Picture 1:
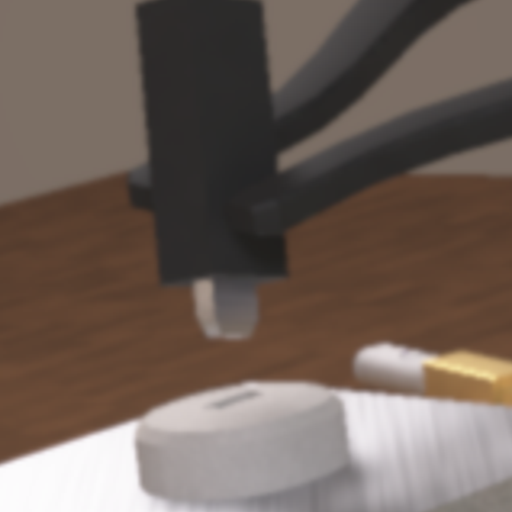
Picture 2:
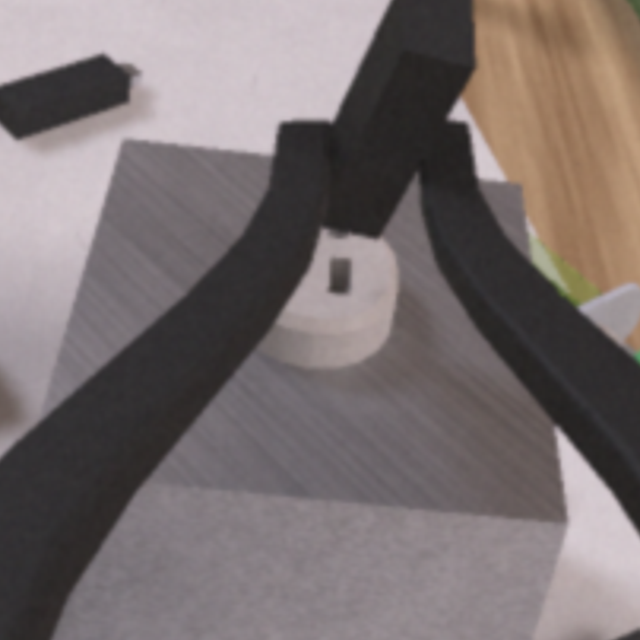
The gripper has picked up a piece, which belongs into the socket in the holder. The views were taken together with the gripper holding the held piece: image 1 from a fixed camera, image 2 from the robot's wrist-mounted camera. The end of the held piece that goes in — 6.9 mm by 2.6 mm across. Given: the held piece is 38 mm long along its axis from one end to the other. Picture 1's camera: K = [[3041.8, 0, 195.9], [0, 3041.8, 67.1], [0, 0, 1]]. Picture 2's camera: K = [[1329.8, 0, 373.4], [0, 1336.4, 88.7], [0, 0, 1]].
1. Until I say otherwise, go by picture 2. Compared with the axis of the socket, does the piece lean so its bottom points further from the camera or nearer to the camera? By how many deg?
13.2° further
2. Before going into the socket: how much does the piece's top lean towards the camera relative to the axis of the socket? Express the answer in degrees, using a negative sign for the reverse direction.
13.2
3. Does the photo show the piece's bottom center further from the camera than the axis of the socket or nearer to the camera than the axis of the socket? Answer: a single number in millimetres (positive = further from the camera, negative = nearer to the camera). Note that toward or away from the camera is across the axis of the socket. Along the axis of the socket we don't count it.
1
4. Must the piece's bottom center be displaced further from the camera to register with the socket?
no
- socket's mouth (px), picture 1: x=234, y=399
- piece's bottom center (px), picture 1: x=229, y=336
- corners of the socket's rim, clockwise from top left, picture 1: x=202, y=406, x=248, y=391, x=266, y=392, x=220, y=408
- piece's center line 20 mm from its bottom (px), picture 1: x=213, y=155
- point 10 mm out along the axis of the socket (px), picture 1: x=223, y=310
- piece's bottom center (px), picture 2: x=333, y=221
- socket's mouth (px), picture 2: x=340, y=275
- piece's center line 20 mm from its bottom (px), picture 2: x=385, y=122
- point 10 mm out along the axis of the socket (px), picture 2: x=349, y=214
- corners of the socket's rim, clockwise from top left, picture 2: x=330, y=256, x=352, y=258, x=350, y=295, x=328, y=293
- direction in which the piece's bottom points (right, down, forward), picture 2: [-0.32, 0.65, 0.69]
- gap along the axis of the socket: 8 mm
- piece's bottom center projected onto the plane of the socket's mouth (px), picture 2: x=326, y=267
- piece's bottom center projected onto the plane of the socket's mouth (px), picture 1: x=238, y=403
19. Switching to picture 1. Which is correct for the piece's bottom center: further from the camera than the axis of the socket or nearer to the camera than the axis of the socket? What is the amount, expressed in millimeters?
2 mm nearer
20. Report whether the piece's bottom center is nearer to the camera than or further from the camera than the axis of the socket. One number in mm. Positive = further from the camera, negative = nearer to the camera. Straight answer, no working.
-2
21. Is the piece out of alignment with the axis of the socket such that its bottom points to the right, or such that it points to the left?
left
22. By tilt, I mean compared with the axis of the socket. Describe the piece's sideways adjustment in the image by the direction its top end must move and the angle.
Left, 1.7°
